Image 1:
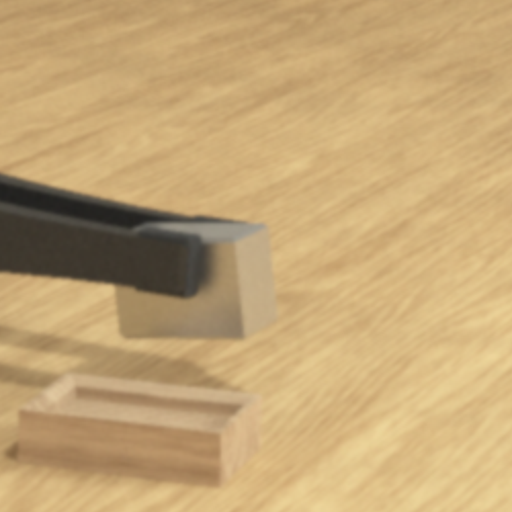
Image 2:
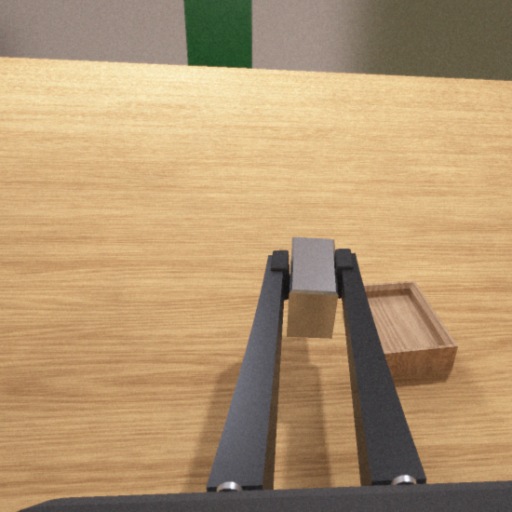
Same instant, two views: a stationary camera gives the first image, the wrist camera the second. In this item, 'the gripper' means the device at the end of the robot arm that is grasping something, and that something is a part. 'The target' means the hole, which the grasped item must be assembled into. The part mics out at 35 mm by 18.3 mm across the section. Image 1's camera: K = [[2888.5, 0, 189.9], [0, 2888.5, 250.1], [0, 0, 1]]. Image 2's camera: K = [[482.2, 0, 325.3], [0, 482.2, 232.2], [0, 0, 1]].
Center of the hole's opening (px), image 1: x=141, y=402
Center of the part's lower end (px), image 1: x=199, y=331
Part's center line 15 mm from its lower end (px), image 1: x=192, y=272
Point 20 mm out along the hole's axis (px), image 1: x=143, y=320
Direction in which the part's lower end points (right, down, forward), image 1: [0.10, 0.98, 0.19]
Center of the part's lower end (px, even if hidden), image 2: x=309, y=308
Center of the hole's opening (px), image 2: x=401, y=313
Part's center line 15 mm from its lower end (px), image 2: x=311, y=282
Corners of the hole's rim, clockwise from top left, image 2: x=361, y=288, x=410, y=284, x=446, y=341, x=389, y=347
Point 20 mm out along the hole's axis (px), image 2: x=407, y=276
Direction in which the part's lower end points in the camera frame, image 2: [-0.09, 0.81, 0.58]
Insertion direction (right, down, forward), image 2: [-0.07, 0.88, 0.47]
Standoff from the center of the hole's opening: 6.4 mm
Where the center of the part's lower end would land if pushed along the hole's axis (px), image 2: x=308, y=320
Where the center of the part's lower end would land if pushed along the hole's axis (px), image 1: x=198, y=356
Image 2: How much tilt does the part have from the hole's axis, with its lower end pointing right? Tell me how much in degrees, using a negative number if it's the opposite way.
-3
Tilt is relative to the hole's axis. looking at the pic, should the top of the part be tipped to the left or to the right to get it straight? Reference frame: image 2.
left
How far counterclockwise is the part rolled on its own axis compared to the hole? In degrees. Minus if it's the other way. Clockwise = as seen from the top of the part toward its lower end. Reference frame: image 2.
-10
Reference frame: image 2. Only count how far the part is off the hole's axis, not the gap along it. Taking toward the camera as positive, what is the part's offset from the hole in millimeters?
14.0 mm
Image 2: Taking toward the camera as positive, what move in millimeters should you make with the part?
-14.0 mm
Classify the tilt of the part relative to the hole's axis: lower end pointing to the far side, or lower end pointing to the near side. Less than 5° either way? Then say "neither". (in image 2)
Far side
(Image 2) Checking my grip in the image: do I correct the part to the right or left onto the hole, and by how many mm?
Right, 40.6 mm
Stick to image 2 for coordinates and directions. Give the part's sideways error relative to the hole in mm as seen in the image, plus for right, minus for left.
-40.6 mm
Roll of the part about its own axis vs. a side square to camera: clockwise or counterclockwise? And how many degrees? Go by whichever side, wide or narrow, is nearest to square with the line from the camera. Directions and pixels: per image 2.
4° counterclockwise
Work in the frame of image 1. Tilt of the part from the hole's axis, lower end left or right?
Right
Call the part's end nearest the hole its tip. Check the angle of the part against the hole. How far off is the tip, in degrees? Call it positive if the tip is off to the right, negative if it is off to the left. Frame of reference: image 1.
+7°
